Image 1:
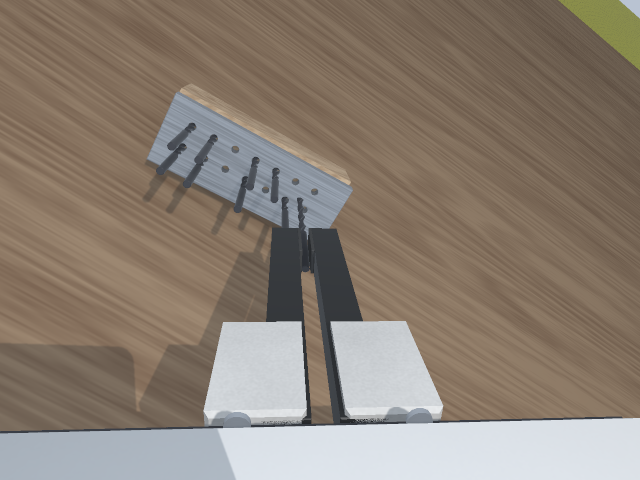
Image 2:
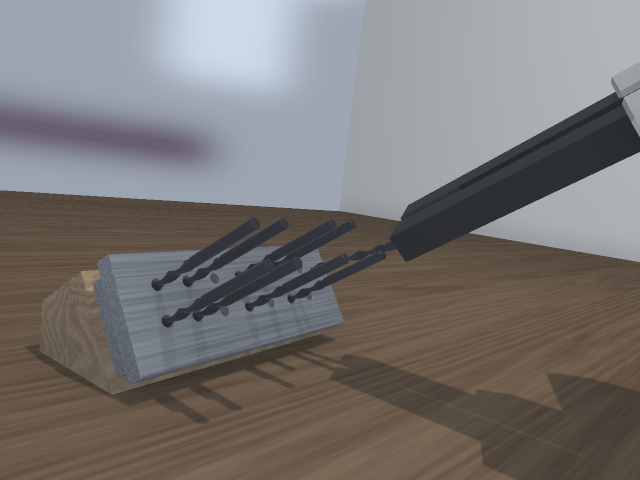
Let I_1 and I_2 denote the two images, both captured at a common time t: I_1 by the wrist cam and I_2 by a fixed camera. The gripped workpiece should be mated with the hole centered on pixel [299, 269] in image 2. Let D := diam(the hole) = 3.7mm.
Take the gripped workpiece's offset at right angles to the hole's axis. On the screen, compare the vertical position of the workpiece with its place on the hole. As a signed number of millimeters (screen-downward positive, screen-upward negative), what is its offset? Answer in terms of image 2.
+2.3 mm
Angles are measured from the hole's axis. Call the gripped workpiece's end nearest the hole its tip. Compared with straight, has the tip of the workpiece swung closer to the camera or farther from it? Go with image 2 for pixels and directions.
closer
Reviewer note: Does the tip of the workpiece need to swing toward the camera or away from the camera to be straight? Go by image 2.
The tip needs to swing 3° away from the camera.
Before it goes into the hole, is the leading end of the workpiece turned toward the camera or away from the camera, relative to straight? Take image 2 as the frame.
toward
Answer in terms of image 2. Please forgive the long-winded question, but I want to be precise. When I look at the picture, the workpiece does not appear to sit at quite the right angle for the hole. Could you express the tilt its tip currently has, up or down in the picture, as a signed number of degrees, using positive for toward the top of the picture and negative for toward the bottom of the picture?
+9°
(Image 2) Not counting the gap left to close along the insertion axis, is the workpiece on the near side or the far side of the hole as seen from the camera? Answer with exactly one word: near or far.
near
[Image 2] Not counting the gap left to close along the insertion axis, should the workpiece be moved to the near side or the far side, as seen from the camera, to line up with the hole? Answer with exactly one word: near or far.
far
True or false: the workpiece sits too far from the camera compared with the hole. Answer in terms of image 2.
False
